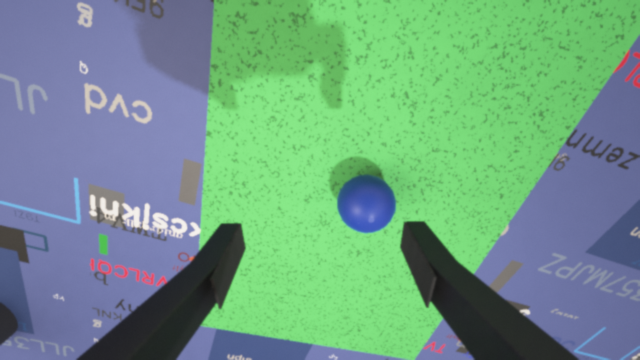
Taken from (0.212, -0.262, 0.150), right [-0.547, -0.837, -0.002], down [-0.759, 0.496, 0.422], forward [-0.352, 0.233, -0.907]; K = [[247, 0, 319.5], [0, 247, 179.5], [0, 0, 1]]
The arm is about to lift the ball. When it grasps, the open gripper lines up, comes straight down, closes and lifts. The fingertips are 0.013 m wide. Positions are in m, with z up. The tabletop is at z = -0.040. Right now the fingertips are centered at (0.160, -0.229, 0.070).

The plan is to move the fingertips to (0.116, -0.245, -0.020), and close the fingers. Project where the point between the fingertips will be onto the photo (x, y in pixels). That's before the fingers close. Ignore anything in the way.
(369, 191)

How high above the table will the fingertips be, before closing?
0.020 m

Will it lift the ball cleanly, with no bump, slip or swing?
Yes

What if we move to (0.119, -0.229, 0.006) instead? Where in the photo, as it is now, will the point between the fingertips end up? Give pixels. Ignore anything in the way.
(354, 217)

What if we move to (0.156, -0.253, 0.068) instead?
(379, 210)

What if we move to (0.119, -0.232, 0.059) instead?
(372, 273)

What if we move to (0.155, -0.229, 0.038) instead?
(326, 202)
